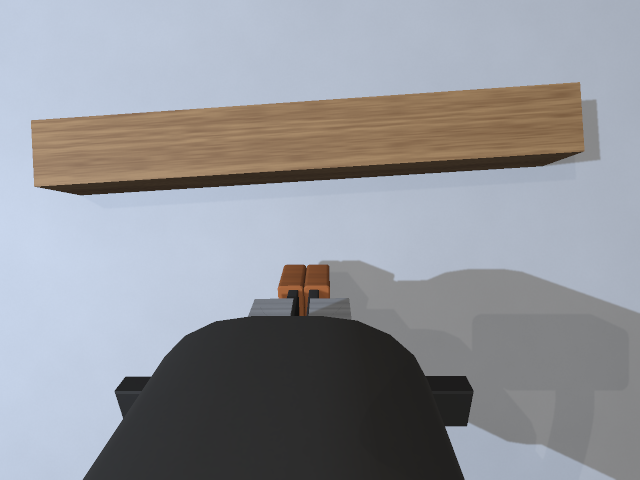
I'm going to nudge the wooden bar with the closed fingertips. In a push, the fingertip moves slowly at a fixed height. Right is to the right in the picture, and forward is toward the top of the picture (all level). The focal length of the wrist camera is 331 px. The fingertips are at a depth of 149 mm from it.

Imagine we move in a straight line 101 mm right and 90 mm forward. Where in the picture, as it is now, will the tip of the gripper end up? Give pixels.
(535, 81)

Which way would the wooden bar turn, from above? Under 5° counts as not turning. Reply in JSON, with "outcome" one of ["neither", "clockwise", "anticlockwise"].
{"outcome": "anticlockwise"}

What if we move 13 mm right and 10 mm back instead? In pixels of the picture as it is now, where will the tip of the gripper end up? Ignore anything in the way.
(336, 305)

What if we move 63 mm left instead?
(169, 283)

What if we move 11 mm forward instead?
(307, 258)
